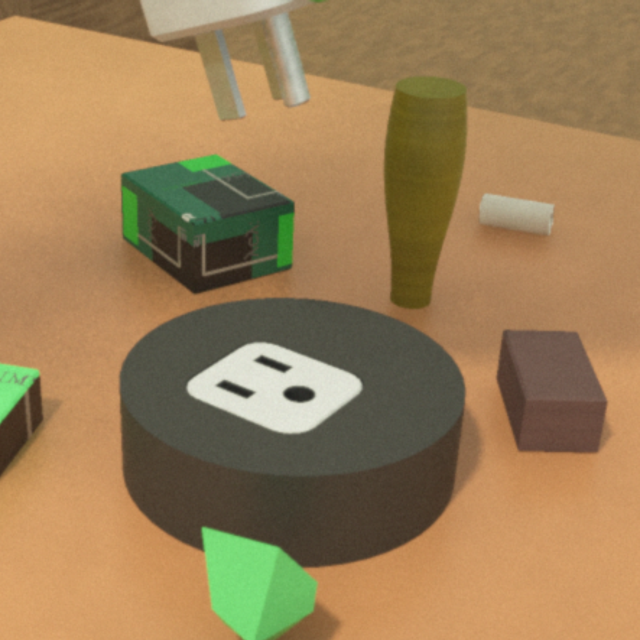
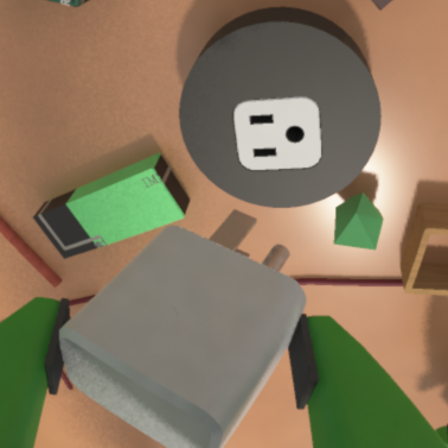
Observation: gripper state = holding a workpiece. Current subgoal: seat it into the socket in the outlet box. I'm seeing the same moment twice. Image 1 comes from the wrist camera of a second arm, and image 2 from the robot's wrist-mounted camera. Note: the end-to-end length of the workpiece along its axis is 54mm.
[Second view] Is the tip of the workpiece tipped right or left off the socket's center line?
Right
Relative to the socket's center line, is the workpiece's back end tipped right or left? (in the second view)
Left
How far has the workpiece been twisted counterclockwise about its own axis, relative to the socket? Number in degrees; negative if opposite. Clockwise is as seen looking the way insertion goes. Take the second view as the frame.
-14
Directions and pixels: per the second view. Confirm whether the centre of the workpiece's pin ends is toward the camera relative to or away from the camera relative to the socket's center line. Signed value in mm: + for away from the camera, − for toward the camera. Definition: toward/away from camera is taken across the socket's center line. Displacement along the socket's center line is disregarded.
0.8
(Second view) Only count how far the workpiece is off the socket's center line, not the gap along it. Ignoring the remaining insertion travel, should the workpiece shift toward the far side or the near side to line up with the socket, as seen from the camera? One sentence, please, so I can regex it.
It should shift toward the near side.
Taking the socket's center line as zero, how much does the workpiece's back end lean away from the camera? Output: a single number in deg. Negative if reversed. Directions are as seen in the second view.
5
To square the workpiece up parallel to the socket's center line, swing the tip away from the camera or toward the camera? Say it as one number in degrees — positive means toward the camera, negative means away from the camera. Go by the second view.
-5
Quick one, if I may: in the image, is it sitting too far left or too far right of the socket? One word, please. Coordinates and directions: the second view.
left
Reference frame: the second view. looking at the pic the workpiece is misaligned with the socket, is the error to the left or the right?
to the left
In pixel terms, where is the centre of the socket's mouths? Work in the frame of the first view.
x=275, y=384
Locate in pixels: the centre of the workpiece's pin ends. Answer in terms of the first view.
x=277, y=106
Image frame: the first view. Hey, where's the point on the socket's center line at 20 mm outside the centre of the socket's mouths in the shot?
x=278, y=295
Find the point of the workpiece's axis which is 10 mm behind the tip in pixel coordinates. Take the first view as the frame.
x=262, y=50
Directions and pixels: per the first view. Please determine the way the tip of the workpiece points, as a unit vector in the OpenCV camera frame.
[0.27, 0.91, 0.32]
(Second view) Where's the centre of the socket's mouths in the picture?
x=277, y=135
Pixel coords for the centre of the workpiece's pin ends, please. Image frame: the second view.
x=260, y=241
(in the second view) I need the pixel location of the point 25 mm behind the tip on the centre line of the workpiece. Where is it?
x=209, y=308
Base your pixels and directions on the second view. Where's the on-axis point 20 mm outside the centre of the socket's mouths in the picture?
x=274, y=164
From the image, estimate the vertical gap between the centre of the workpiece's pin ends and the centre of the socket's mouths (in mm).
57.1
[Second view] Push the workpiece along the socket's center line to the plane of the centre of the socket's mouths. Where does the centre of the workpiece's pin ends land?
x=274, y=137
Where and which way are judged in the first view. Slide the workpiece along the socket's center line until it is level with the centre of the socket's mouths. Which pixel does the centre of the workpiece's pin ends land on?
x=268, y=383
